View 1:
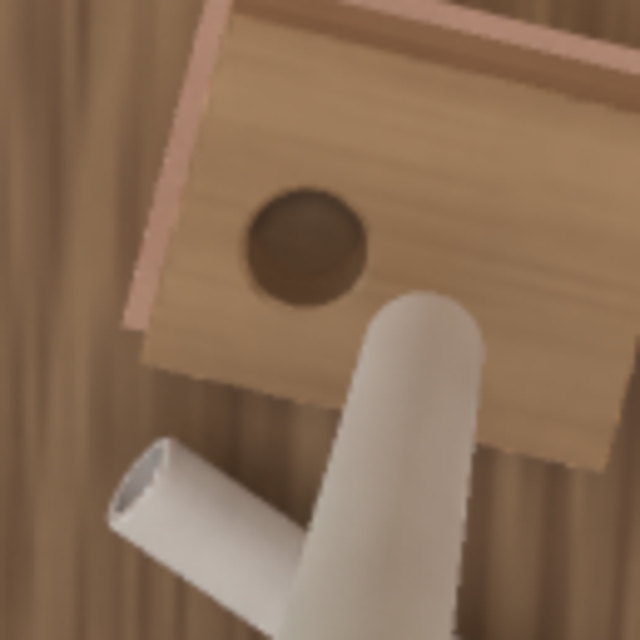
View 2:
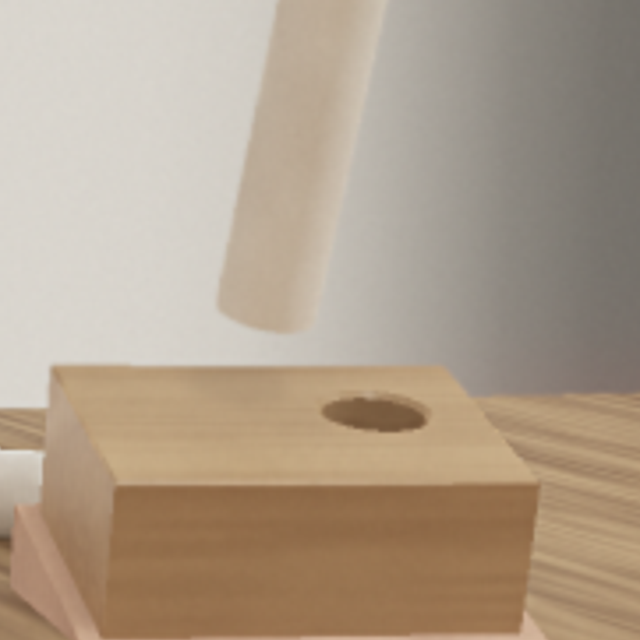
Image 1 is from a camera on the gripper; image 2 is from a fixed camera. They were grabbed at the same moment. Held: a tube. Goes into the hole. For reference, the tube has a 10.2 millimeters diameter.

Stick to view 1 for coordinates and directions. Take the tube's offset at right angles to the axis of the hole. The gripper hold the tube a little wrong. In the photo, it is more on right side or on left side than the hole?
Right side
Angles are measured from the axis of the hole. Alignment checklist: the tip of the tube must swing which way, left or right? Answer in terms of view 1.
left
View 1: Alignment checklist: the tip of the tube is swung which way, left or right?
right
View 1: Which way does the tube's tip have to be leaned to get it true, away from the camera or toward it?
Toward
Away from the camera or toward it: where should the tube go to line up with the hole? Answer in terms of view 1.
Toward it
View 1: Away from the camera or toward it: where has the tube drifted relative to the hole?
Away from it
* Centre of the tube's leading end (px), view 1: (423, 351)
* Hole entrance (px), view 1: (306, 251)
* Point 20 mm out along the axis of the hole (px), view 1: (303, 319)
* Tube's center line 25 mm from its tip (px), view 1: (410, 417)
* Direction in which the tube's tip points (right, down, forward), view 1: [0.02, -0.04, 1.00]
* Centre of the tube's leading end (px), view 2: (265, 311)
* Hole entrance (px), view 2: (374, 410)
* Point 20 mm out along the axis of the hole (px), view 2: (394, 220)
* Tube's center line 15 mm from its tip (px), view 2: (295, 172)
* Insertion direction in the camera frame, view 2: [-0.10, 0.91, 0.41]
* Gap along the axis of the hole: 9 mm
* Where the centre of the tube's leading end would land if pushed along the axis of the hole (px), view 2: (257, 397)
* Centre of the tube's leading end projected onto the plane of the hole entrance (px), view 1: (421, 319)
